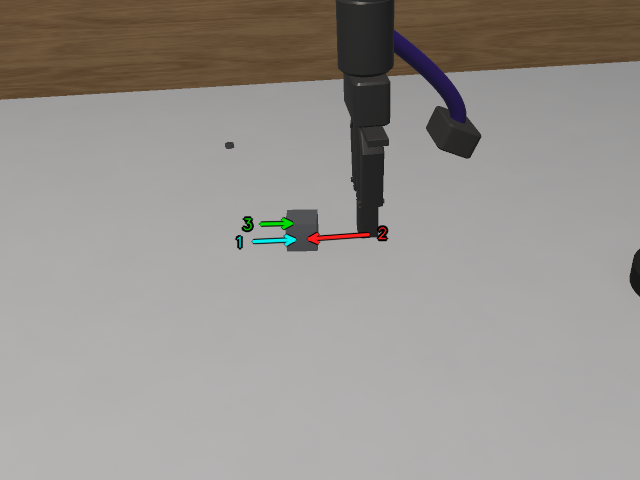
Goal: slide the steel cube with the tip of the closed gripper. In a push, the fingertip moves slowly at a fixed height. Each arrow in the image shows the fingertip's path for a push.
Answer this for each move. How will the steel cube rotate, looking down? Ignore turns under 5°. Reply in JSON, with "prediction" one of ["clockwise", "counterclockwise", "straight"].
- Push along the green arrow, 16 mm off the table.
{"prediction": "clockwise"}
